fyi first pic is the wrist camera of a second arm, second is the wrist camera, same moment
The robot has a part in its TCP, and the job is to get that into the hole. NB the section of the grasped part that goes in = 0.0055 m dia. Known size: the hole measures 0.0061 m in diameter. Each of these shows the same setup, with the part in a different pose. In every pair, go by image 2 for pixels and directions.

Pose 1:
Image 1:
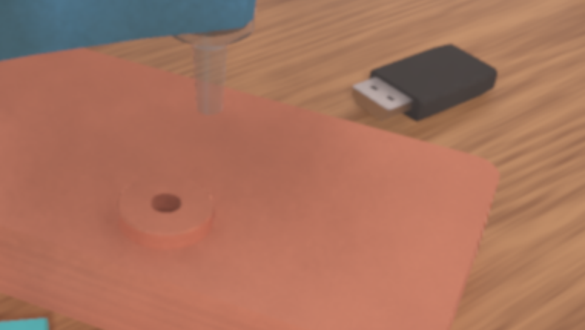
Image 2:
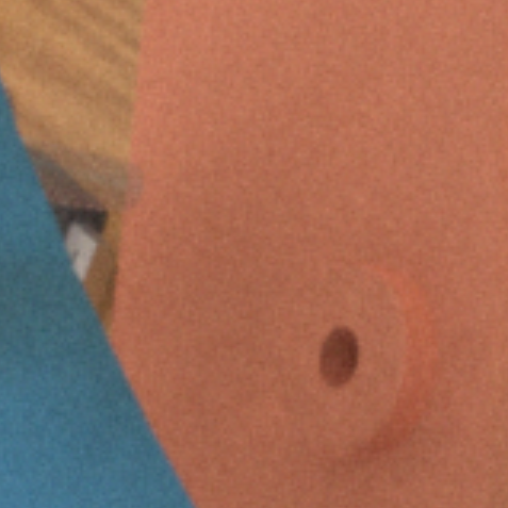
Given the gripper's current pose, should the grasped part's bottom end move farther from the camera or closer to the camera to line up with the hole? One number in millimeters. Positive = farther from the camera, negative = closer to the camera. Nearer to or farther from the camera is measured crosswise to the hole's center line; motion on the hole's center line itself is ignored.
2.7

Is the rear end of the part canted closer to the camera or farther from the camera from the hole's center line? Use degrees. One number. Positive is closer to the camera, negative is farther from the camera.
1
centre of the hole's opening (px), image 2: (338, 357)
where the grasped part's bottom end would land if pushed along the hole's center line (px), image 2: (380, 247)
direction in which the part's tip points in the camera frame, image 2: [0.92, 0.18, 0.34]

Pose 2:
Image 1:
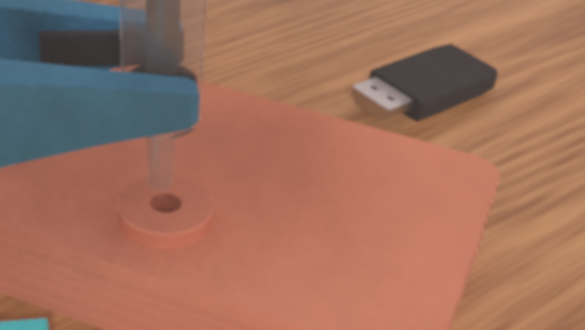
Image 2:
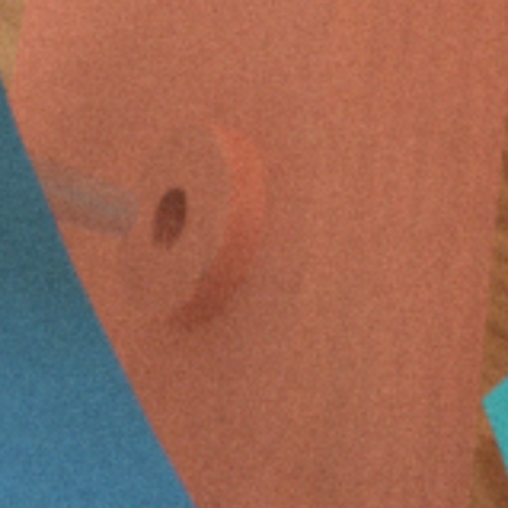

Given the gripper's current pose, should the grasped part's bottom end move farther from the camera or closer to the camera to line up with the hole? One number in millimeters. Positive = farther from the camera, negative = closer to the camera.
0.9

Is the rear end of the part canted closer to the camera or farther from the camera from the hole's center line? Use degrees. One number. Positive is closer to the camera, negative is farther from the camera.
1
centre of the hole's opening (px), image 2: (169, 219)
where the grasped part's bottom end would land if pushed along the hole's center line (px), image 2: (171, 228)
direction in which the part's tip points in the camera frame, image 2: [0.92, 0.28, 0.29]

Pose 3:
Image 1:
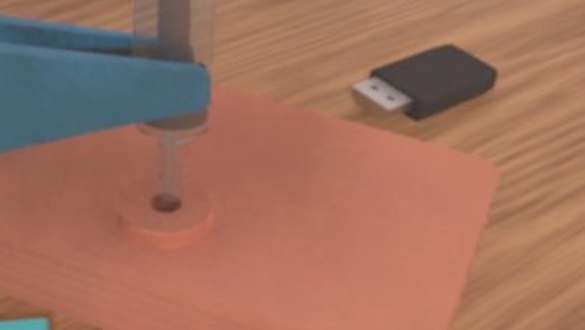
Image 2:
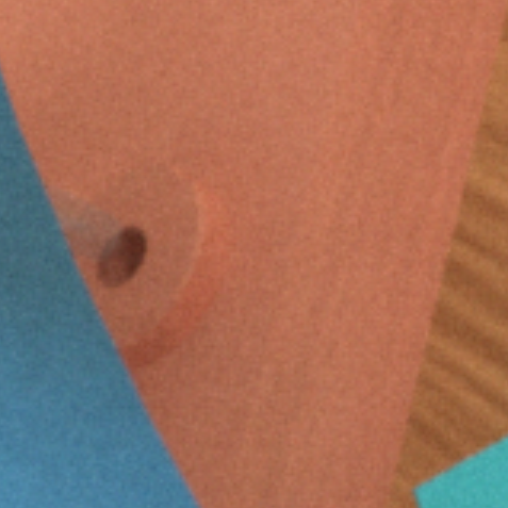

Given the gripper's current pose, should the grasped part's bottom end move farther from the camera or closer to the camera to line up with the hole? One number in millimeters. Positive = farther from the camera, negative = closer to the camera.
-1.1

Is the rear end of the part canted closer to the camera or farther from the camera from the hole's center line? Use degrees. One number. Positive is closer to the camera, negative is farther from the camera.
-5
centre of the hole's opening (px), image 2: (121, 256)
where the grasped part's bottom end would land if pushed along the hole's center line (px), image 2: (118, 247)
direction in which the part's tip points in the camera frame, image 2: [0.86, 0.37, 0.36]

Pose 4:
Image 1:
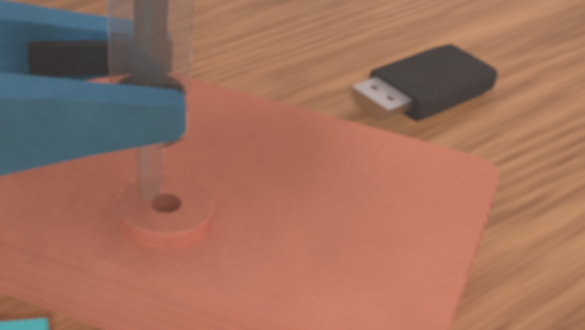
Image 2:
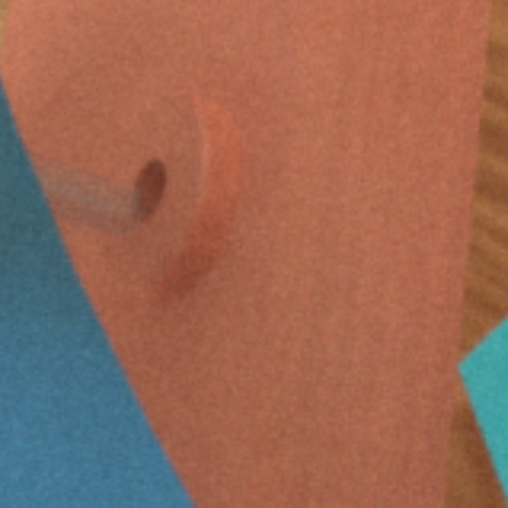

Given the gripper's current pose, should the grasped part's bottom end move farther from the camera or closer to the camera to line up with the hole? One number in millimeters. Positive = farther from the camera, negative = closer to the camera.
2.1

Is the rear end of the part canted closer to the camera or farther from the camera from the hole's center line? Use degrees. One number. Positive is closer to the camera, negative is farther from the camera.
1
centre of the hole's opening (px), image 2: (148, 190)
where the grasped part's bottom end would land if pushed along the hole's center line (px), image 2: (151, 219)
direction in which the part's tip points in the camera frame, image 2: [0.92, 0.27, 0.28]

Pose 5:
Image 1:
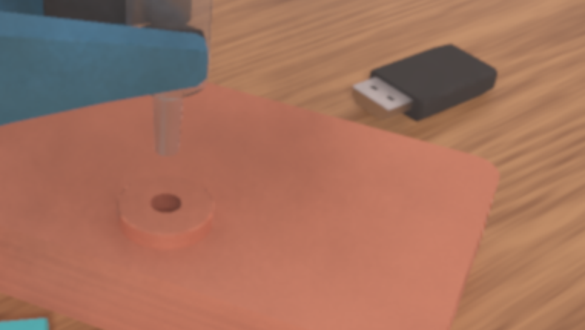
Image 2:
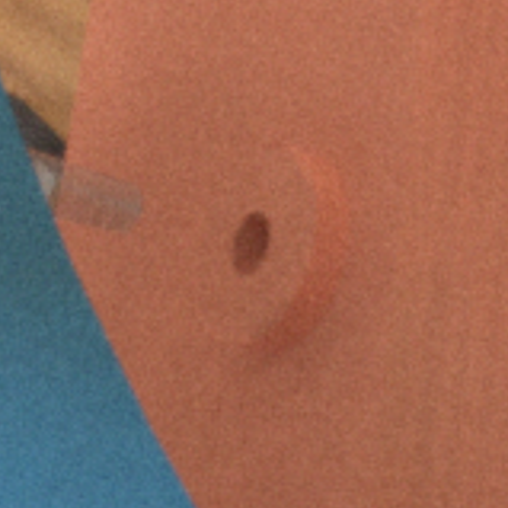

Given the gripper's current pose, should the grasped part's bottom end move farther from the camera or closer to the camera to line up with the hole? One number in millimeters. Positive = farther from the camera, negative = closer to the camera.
0.0

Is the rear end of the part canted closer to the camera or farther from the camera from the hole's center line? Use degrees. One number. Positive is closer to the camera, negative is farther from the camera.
0
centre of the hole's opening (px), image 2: (250, 243)
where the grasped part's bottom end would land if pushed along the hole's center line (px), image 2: (250, 243)
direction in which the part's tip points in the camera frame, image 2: [0.93, 0.26, 0.27]

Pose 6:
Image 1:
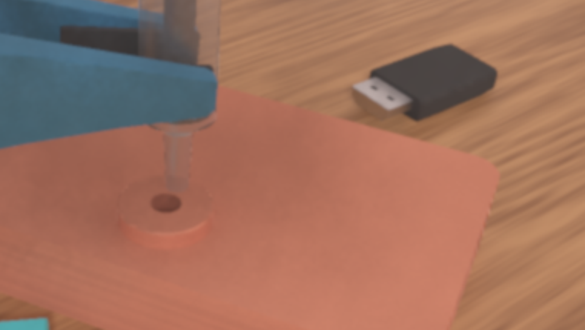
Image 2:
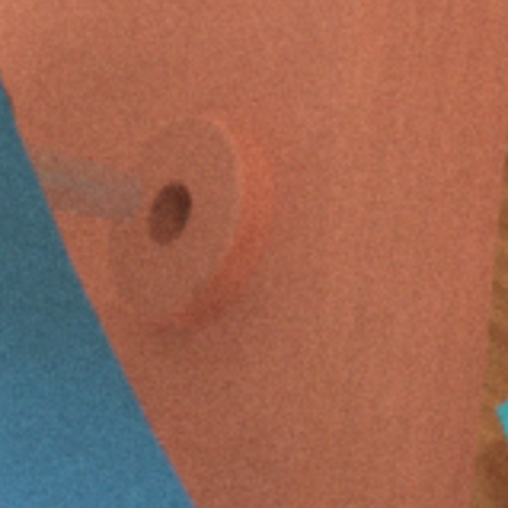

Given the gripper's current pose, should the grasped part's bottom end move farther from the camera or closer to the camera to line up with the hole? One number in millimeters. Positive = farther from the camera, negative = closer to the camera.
-2.9

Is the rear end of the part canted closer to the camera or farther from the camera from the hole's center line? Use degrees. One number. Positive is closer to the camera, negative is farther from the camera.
-4
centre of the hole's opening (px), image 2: (169, 214)
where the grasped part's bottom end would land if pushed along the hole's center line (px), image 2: (152, 206)
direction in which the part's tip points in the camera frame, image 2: [0.92, 0.22, 0.31]
